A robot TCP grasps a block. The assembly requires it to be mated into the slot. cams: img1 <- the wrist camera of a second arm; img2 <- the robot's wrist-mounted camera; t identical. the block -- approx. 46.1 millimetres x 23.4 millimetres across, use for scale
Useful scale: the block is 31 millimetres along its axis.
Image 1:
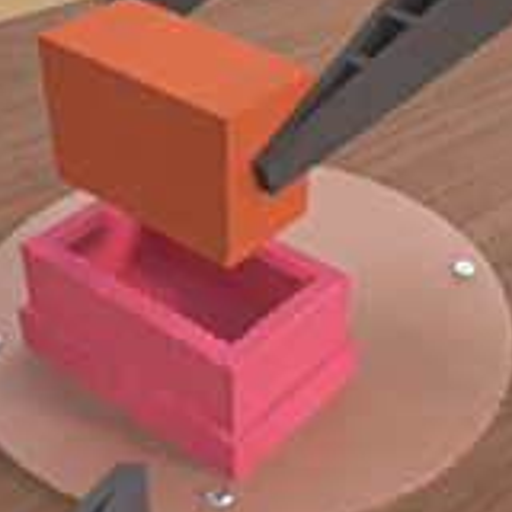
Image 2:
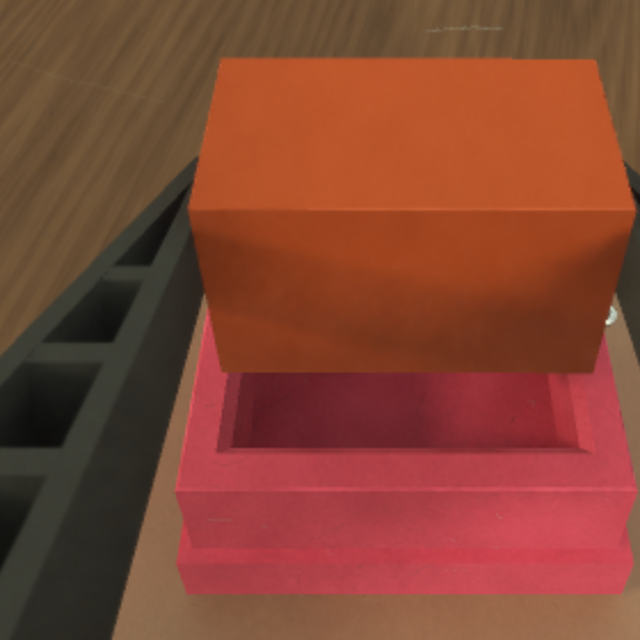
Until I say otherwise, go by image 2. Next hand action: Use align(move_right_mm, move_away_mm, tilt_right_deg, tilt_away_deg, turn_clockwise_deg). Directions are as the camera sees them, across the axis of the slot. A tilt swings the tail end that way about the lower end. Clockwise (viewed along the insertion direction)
align(0.0, 0.1, 0, 0, 0)
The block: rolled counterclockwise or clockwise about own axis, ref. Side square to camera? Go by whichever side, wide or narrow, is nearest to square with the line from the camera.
counterclockwise
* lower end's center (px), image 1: [180, 195]
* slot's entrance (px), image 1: [183, 259]
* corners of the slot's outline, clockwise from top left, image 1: [62, 241], [144, 192], [308, 277], [230, 338]
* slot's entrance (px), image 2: [404, 356]
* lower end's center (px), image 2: [405, 291]
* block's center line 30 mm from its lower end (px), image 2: [409, 135]
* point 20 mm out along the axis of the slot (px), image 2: [406, 274]
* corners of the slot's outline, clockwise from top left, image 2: [251, 283], [554, 283], [581, 441], [229, 441]
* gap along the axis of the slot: 16.2 mm
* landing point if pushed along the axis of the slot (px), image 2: [404, 357]
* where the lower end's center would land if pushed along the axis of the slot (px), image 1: [183, 258]
